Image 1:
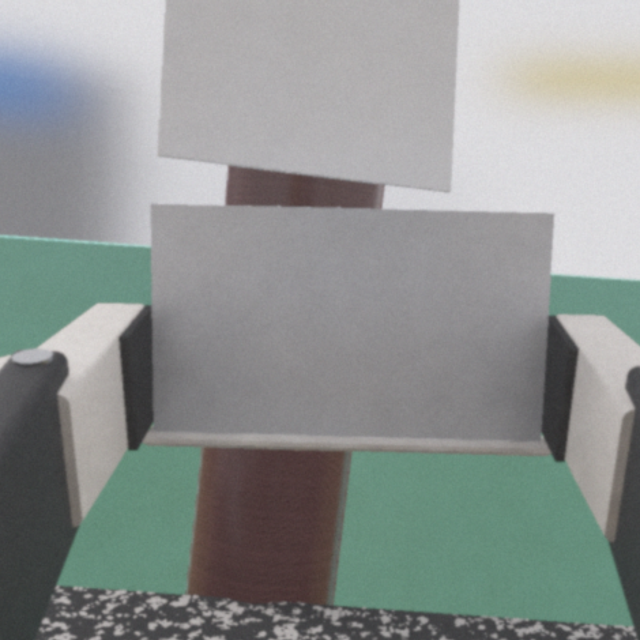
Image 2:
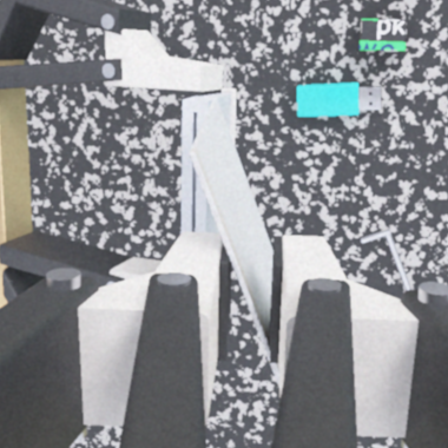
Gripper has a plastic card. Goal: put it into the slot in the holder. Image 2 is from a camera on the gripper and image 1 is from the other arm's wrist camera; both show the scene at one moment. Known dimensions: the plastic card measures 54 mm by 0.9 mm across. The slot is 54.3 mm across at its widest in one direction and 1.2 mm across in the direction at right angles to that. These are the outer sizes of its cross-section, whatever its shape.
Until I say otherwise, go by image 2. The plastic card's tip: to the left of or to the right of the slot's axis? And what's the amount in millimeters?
right, 17.5 mm
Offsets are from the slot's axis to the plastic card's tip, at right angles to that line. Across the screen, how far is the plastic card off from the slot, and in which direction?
17.5 mm to the right
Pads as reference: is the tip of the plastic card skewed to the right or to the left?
left
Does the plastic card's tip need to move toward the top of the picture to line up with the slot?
no
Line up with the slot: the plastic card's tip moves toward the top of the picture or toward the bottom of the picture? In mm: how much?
down, 6.4 mm
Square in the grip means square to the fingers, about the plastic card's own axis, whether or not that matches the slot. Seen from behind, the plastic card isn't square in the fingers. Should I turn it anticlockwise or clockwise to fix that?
clockwise
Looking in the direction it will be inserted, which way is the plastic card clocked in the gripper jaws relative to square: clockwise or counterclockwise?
Counterclockwise
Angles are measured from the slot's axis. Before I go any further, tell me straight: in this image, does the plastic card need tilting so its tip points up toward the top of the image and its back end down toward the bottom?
No
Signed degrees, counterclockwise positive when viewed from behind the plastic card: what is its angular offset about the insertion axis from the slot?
+22
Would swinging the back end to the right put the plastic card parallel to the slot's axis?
no
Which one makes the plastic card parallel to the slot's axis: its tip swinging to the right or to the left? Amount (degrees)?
right, 10°
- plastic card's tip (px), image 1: (313, 175)
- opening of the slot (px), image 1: (352, 208)
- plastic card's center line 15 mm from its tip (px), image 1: (317, 90)
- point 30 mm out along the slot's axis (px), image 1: (356, 4)
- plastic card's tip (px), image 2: (248, 187)
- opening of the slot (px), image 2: (193, 202)
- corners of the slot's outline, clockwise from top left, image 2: (193, 115), (197, 115), (194, 284), (190, 284)
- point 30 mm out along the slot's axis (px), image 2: (166, 227)
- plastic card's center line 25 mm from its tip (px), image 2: (248, 209)
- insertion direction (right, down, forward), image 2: [0.16, -0.25, 0.96]
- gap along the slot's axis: 5.5 mm
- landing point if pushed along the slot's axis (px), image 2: (251, 183)
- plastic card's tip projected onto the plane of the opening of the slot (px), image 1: (313, 207)
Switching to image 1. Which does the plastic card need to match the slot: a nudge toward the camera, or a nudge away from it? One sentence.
It needs a nudge toward the camera.
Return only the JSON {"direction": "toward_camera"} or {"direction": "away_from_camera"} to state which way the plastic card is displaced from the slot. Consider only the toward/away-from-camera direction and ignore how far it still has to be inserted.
{"direction": "away_from_camera"}
